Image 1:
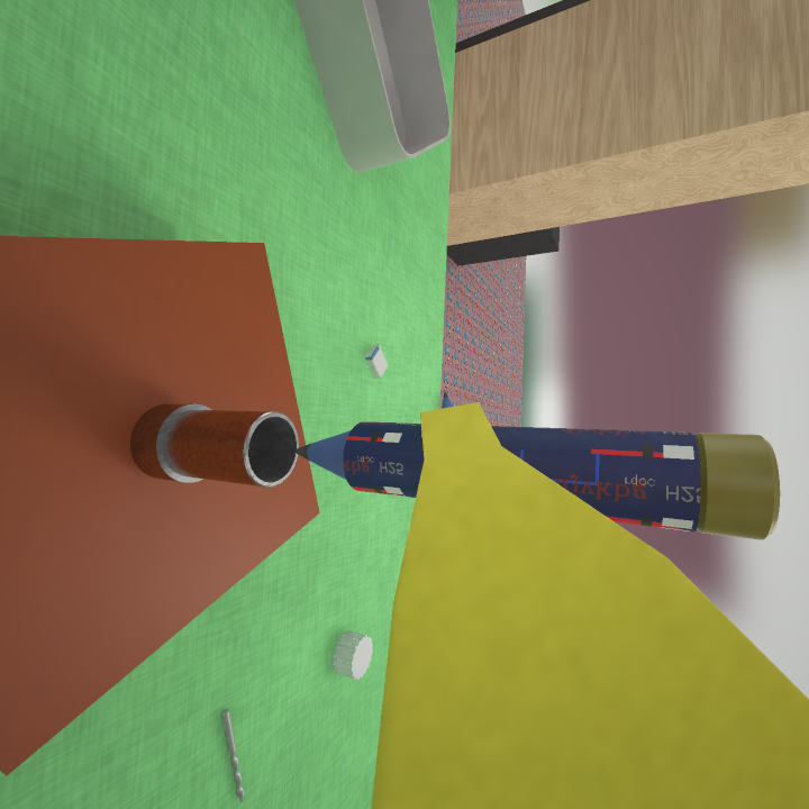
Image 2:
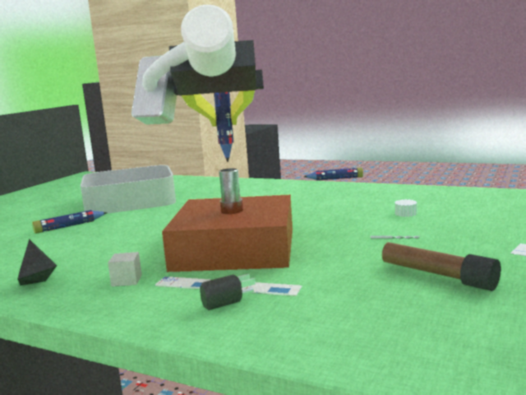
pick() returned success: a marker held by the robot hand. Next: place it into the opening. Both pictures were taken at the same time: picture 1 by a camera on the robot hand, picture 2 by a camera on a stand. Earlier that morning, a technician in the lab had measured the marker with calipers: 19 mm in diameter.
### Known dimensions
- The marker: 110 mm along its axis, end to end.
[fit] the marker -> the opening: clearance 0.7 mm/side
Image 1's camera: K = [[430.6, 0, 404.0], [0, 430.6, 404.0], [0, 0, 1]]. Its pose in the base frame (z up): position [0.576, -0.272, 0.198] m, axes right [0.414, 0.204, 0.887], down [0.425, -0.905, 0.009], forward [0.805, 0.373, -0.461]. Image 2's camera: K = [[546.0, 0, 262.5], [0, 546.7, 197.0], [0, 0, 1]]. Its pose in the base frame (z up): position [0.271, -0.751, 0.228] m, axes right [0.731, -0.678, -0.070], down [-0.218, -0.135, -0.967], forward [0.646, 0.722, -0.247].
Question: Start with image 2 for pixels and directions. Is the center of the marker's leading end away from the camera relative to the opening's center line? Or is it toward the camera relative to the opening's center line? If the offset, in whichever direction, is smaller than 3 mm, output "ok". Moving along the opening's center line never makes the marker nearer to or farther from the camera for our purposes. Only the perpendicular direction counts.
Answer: ok

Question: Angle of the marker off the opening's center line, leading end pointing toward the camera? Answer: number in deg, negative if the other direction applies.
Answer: 0.0
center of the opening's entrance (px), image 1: [274, 449]
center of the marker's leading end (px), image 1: [298, 451]
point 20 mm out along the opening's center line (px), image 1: [325, 453]
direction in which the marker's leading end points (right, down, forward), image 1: [-0.89, -0.01, 0.46]
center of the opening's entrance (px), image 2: [228, 169]
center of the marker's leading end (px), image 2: [227, 162]
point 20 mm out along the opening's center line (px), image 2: [227, 153]
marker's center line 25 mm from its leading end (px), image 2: [225, 141]
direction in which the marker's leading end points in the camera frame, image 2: [0.07, 0.97, 0.25]
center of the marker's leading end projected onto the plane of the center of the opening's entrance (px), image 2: [228, 169]
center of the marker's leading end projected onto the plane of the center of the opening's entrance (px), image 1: [274, 449]

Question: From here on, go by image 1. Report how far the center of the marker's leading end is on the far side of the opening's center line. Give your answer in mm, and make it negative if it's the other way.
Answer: 0.0
